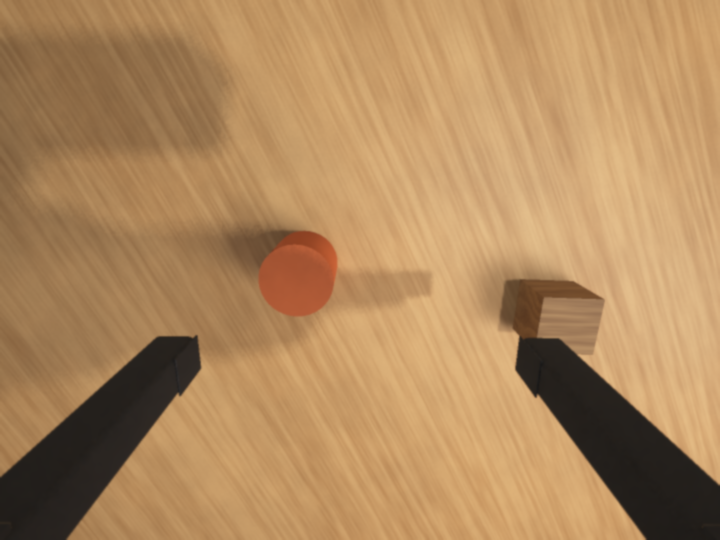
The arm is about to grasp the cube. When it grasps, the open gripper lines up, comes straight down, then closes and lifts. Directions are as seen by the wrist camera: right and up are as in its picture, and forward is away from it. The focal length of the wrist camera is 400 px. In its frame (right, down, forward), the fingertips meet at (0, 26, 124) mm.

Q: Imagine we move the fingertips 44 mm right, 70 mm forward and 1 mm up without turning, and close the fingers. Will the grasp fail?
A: Yes.

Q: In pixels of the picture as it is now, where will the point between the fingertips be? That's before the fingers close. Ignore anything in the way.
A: (449, 321)

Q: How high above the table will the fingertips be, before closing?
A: 8 mm

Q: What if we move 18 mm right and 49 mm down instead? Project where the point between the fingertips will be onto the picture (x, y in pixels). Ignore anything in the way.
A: (416, 511)

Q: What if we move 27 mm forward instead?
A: (358, 337)
